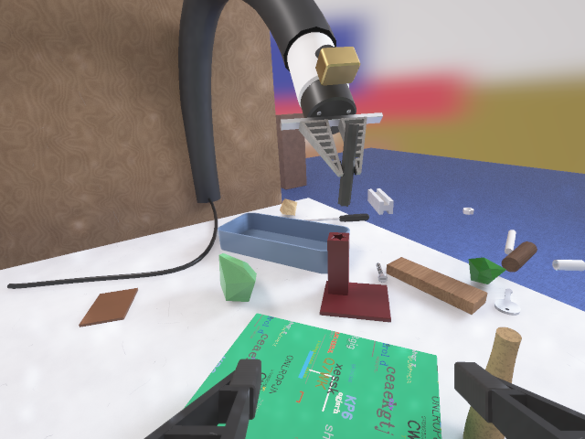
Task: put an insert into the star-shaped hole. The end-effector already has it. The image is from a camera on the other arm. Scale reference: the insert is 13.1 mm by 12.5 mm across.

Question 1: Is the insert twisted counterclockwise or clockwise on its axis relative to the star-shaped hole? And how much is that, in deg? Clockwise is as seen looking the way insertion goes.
Can't tell exactly from this view: somewhere between 7 deg counterclockwise and 45 deg counterclockwise. I'd look again from closer, or from another side.

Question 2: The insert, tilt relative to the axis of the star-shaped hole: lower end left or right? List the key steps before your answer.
Lower end at [344, 204]
50 mm back along its center line: [349, 157]
If it were straight, that would be at [344, 157]
The difference has a component of 4.7 px right
At about 1.01 px/mm, that's 4.7 / 1.01 = 4.7 mm
Its tail end leans asin(4.7 / 50) = 5° that way, so its lower end points left
Answer: Left
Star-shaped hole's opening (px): [338, 236]
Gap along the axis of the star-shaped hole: 36.8 mm
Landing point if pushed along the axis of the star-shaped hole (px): [343, 236]
